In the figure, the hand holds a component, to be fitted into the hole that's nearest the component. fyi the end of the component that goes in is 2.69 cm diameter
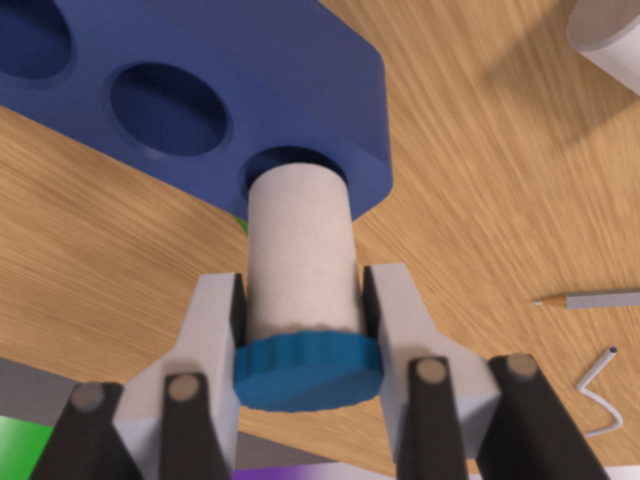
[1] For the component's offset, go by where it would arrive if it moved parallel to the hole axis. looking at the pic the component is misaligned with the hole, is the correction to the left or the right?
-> to the left
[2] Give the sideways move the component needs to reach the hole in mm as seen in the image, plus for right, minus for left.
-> -1.7 mm
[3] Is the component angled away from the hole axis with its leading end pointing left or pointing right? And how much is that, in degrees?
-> left, 6 deg
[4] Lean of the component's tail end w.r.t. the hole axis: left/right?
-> right
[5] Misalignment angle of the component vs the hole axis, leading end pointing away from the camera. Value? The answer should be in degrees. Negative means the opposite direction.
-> 0
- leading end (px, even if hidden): (298, 195)
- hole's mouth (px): (293, 187)
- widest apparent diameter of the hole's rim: 99 px
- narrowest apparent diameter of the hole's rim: 66 px
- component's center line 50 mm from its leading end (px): (308, 376)
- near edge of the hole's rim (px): (296, 151)
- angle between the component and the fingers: 18 deg
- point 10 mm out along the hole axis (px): (290, 215)
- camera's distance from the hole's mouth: 12.5 cm
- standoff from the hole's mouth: 3.0 mm
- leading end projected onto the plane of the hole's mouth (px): (299, 187)
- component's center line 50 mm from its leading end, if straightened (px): (282, 375)
